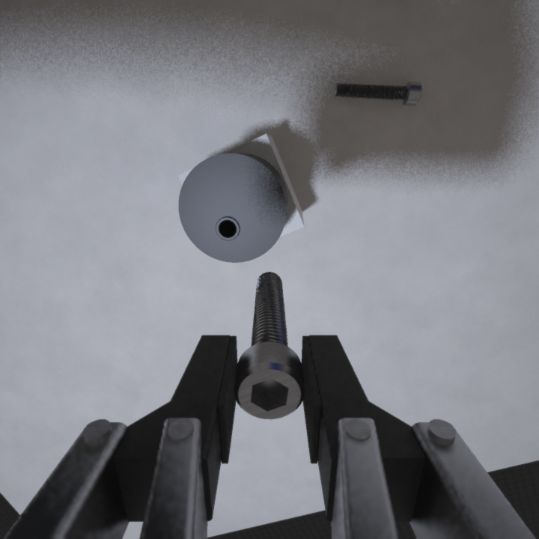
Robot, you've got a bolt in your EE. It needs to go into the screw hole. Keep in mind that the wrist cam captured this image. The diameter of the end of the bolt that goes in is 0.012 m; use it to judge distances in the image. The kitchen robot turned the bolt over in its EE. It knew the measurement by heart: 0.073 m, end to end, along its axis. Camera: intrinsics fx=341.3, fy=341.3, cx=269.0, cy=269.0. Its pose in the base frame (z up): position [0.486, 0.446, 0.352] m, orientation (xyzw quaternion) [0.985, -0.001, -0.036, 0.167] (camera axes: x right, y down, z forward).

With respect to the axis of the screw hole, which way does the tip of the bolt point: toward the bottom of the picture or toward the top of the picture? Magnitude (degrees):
2 deg up
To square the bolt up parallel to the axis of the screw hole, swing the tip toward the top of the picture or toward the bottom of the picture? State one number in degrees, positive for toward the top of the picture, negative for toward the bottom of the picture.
-2
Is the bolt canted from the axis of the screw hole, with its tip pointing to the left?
Yes
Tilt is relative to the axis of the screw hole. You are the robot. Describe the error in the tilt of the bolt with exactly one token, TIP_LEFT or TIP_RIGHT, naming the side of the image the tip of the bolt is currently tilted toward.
TIP_LEFT
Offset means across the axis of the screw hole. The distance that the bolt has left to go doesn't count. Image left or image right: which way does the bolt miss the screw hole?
Image right
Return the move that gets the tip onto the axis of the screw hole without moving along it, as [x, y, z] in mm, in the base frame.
[-35.8, 5.8, 0.0]
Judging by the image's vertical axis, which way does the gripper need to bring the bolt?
Up
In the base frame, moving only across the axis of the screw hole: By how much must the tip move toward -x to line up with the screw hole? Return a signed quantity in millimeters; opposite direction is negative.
+36
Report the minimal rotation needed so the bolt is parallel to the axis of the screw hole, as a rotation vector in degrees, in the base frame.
[-2, -4, 0]
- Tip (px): (269, 283)
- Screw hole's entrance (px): (227, 229)
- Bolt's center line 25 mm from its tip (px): (269, 308)
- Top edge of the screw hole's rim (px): (227, 219)
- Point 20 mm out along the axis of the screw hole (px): (221, 235)
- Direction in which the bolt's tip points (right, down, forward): [0.00, -0.36, 0.93]
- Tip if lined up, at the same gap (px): (191, 270)
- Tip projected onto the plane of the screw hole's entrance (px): (278, 237)
